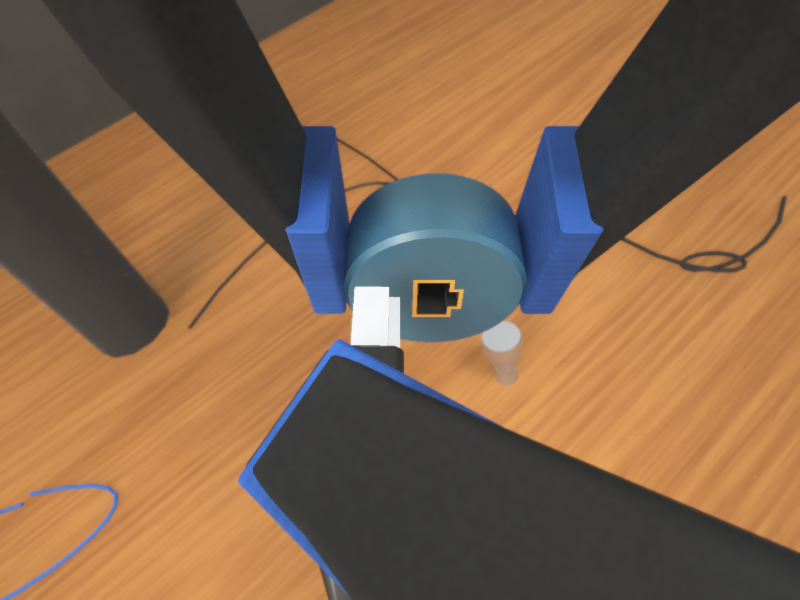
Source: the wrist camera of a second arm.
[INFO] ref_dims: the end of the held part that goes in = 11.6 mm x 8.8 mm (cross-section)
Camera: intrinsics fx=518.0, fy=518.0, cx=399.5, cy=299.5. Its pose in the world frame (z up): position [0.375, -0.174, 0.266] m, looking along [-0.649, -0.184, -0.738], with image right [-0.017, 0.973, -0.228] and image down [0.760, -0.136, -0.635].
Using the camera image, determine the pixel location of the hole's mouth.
[432, 299]
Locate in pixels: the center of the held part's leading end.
[373, 303]
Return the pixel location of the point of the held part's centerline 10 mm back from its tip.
[371, 345]
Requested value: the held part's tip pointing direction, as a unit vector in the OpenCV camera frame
[0.00, -0.80, 0.60]
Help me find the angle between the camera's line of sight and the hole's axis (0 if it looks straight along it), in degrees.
54°
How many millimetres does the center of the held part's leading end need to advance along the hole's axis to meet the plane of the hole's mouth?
7.5 mm
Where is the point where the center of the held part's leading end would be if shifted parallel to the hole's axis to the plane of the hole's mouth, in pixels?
[374, 274]
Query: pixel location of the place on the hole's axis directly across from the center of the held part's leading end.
[433, 327]
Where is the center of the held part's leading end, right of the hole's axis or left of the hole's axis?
left
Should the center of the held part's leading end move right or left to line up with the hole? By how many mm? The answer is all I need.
right, 12.8 mm
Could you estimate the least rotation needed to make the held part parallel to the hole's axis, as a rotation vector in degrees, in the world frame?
[0, 0, 0]
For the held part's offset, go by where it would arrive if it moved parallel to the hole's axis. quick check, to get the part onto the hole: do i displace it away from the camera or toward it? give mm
away from the camera, 8.8 mm
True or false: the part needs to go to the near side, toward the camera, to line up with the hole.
False
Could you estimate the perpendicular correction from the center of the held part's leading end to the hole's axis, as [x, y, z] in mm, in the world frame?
[-0.8, 10.5, -11.4]
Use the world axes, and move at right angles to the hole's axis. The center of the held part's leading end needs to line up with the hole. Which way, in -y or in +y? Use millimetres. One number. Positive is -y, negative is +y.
-10.5
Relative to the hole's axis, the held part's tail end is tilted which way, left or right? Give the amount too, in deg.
0°
